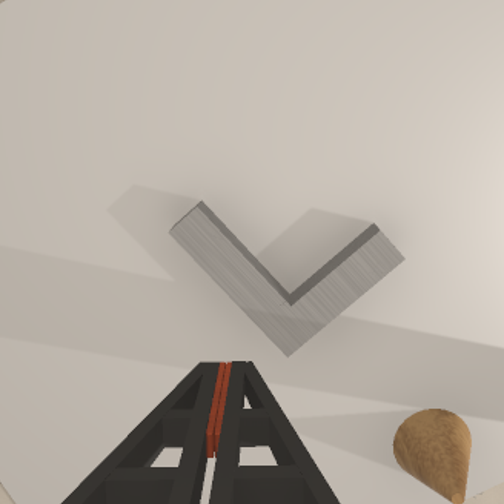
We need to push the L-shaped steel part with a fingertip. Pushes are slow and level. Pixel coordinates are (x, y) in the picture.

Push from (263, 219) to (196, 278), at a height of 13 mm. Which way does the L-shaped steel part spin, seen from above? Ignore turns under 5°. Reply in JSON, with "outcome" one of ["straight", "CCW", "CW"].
{"outcome": "CCW"}
